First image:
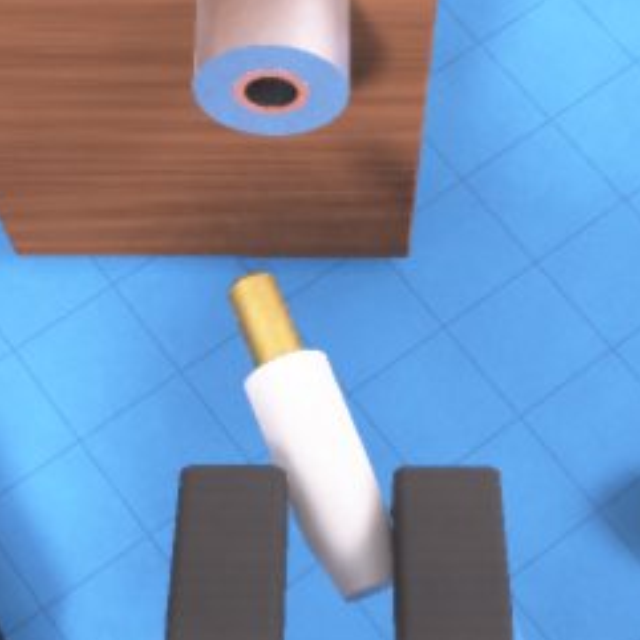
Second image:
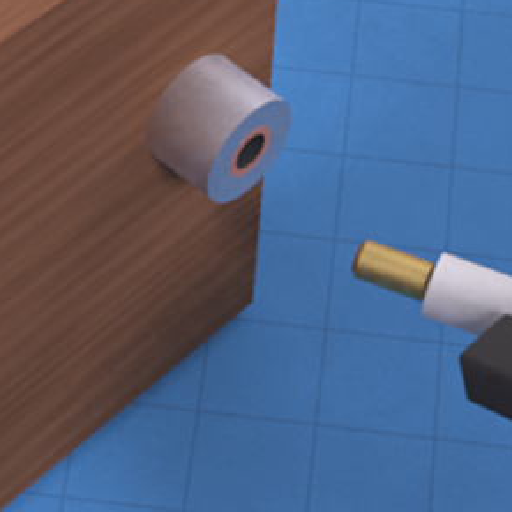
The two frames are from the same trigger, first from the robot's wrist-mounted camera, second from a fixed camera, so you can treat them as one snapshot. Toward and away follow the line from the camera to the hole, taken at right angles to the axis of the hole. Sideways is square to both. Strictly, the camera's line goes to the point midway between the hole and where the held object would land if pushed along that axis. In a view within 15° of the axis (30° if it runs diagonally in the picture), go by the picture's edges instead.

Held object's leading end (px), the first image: (248, 281)
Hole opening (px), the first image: (271, 92)
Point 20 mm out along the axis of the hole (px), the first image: (267, 257)
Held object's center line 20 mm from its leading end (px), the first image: (316, 449)
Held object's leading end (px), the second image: (356, 257)
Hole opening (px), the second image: (250, 151)
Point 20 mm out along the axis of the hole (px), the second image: (357, 231)
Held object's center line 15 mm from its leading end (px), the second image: (461, 294)
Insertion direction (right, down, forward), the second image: [-0.72, -0.52, 0.46]
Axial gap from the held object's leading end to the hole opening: 2.2 cm
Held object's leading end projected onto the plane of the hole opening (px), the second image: (239, 169)
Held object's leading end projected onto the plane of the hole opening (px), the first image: (253, 103)
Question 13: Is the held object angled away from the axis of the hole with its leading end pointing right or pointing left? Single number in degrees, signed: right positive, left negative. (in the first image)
-21
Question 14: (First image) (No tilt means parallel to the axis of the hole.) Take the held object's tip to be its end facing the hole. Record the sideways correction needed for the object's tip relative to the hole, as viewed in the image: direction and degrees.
Right, 21°
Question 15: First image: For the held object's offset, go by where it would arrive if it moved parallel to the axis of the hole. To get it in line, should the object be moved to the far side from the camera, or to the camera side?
To the camera side, 2 mm.
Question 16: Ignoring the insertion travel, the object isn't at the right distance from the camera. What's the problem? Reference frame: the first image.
It's too far from the camera.
